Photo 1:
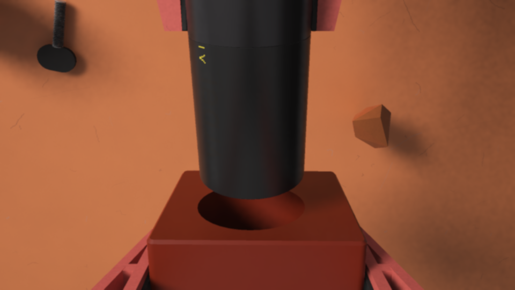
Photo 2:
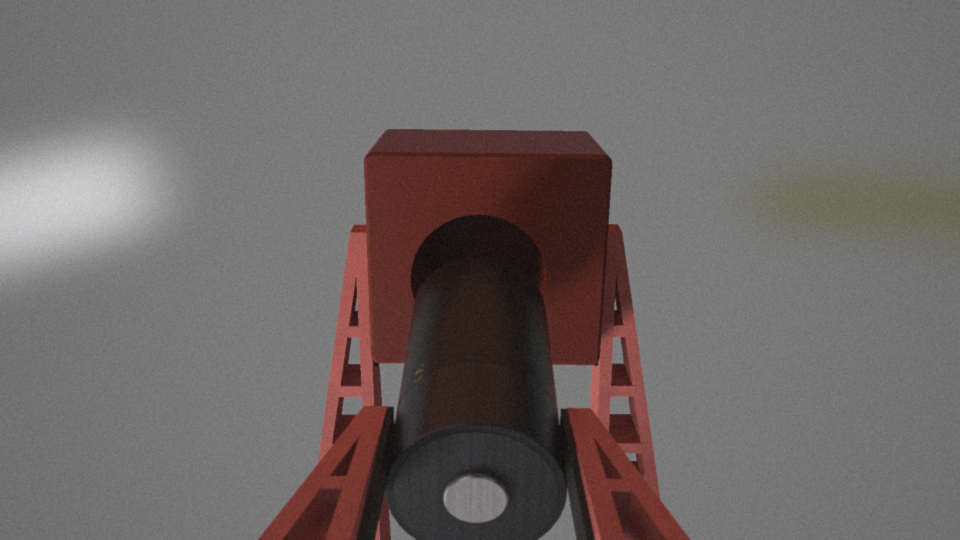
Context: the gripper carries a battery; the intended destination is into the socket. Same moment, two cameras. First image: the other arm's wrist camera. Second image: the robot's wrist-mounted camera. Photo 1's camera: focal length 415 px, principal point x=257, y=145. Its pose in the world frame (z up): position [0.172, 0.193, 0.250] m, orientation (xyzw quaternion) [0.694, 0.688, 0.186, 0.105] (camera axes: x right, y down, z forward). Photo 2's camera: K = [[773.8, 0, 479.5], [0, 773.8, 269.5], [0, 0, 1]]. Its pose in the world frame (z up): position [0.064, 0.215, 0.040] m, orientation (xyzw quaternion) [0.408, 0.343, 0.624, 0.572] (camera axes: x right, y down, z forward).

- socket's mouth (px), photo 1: x=251, y=204
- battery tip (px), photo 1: x=252, y=170
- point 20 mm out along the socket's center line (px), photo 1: x=251, y=147
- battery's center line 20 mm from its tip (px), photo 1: x=250, y=112
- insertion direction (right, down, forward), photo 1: [0.00, 0.96, 0.29]
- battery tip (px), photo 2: x=479, y=314
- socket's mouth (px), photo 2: x=478, y=280
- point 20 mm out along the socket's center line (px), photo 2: x=478, y=308
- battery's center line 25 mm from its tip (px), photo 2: x=478, y=374
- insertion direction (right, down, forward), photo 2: [0.00, -0.32, 0.95]
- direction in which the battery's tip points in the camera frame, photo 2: [0.01, -0.49, 0.87]
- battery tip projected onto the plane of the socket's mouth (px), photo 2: x=479, y=295
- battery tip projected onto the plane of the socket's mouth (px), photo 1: x=252, y=209

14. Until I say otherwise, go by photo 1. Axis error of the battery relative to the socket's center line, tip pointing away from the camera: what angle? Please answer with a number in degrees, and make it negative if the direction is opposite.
11

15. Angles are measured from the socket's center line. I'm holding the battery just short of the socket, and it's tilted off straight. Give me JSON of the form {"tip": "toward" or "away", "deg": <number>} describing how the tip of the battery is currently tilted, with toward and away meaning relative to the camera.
{"tip": "away", "deg": 11}

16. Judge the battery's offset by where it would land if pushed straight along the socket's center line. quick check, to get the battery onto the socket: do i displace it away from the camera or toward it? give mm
away from the camera, 4.1 mm

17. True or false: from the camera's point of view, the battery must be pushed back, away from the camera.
True

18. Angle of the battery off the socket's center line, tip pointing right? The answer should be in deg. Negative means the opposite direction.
1

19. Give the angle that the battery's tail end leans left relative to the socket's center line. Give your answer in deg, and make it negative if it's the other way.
1

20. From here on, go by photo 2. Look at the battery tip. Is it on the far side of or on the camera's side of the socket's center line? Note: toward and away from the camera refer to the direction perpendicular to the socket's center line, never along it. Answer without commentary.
far side
